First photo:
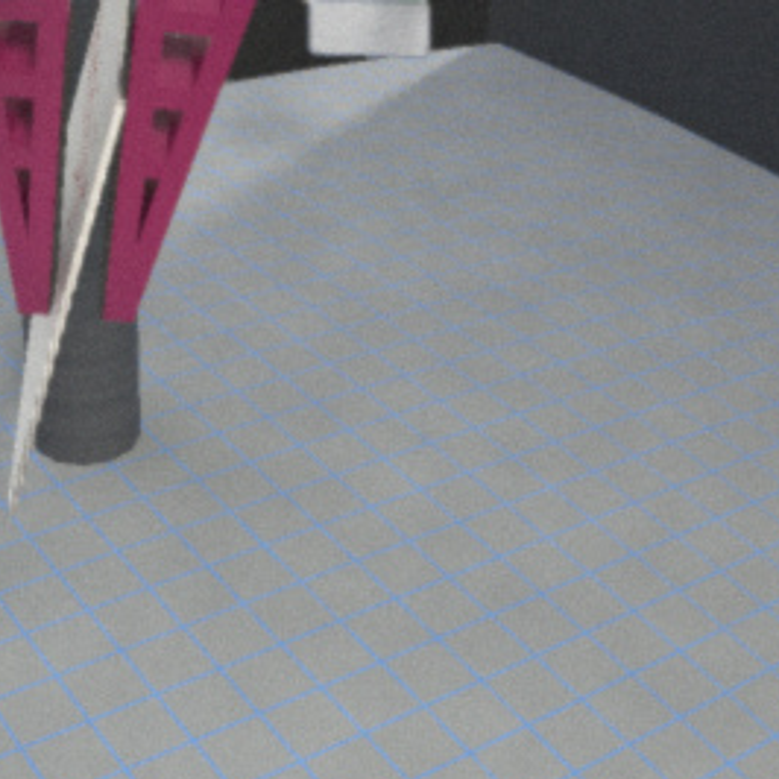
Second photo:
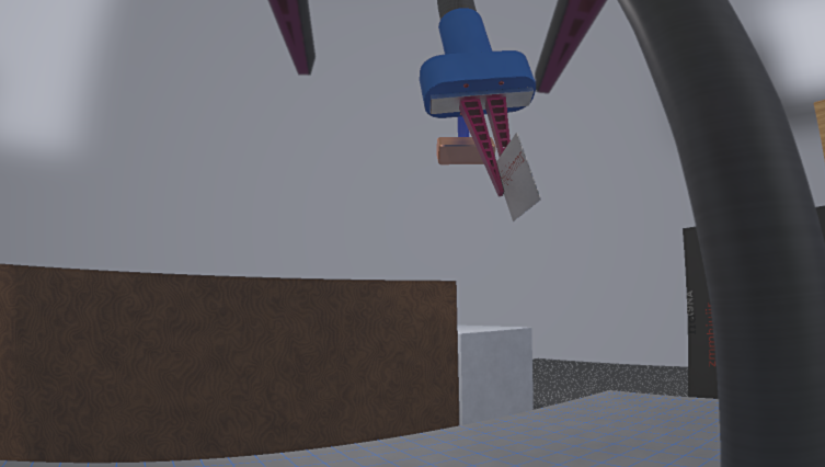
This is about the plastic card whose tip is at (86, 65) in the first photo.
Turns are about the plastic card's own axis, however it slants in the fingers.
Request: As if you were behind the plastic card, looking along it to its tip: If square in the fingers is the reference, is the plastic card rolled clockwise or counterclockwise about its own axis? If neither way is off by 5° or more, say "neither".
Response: Clockwise
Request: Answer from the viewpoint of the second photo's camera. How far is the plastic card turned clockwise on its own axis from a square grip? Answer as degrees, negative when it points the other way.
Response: -9
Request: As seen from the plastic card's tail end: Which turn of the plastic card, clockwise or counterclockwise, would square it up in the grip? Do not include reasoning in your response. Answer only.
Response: Counterclockwise
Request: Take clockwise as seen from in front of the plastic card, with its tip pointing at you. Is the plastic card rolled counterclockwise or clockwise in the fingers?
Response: Counterclockwise
